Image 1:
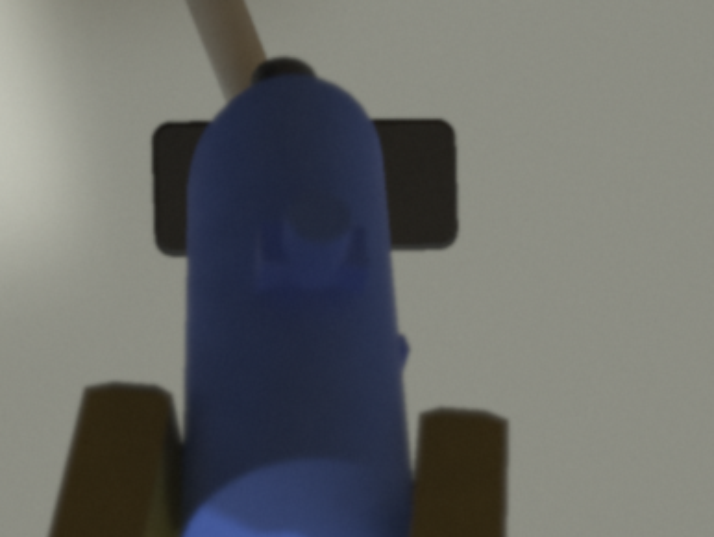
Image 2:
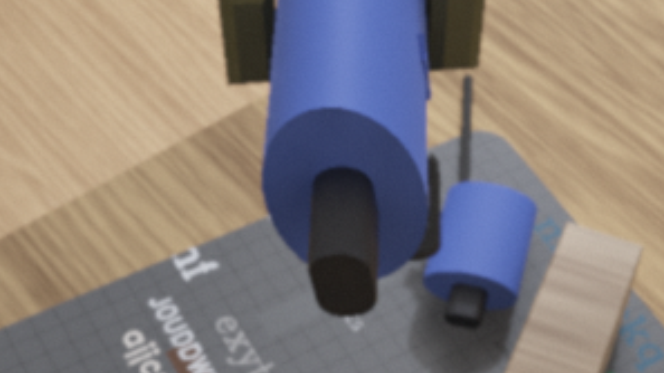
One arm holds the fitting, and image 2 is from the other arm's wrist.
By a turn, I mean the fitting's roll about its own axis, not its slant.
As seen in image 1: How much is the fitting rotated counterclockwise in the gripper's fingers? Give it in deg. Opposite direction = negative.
-8

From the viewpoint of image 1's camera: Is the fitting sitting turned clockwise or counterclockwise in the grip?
Clockwise

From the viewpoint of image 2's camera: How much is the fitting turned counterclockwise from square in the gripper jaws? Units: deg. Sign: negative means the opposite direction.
+8
